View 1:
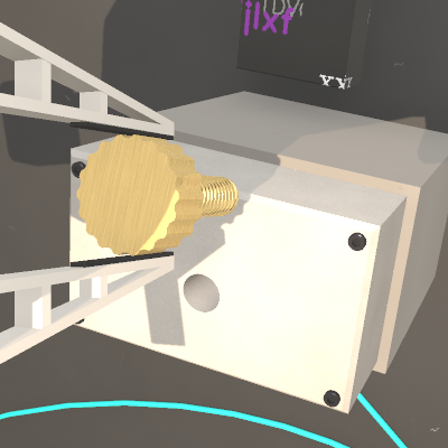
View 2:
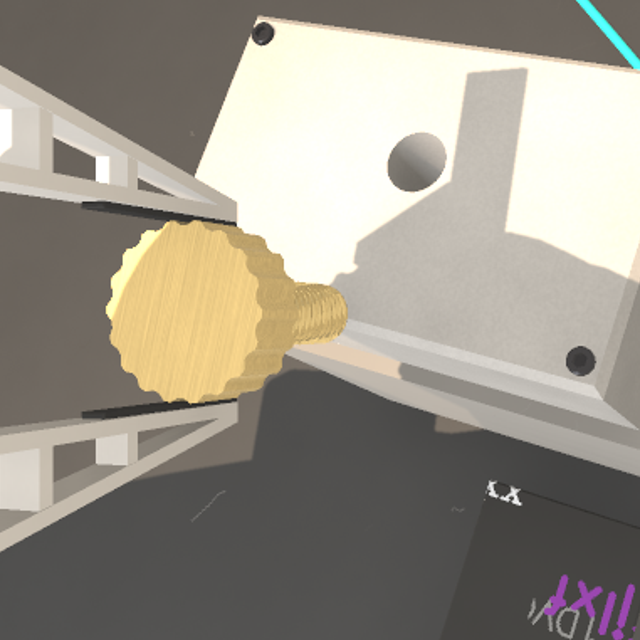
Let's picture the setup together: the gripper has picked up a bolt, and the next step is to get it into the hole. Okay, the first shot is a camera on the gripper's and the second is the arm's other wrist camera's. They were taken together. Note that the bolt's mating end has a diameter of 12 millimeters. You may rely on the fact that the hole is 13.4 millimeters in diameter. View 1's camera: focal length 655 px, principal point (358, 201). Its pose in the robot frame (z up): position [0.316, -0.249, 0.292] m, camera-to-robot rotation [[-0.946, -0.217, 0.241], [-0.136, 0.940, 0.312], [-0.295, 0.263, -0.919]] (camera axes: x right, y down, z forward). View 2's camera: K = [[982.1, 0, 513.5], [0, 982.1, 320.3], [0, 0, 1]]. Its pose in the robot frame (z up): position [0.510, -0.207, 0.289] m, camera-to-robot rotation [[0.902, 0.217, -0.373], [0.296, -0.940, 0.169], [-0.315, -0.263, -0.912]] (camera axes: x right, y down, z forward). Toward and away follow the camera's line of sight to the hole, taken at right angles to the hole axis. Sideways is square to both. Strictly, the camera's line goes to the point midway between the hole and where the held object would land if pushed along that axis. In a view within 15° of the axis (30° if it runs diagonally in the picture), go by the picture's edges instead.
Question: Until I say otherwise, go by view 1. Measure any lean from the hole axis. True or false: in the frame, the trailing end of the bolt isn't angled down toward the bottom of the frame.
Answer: True

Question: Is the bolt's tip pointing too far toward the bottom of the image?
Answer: Yes

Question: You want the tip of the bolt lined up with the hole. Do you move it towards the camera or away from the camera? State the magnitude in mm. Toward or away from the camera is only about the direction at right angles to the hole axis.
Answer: 29.4 mm away

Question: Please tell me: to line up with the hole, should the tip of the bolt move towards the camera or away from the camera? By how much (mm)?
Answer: 29.4 mm away

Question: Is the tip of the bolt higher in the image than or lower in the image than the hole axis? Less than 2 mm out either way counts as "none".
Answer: Higher

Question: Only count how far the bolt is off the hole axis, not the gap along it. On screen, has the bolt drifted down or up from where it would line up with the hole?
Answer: Up
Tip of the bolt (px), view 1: (221, 196)
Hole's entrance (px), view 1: (201, 293)
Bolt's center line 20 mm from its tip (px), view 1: (183, 195)
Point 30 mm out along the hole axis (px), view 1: (146, 334)
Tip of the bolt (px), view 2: (322, 313)
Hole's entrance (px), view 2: (416, 161)
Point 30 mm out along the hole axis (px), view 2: (348, 92)
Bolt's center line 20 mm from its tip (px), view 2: (266, 312)
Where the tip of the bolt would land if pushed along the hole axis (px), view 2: (332, 318)
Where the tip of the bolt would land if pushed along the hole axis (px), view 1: (228, 193)
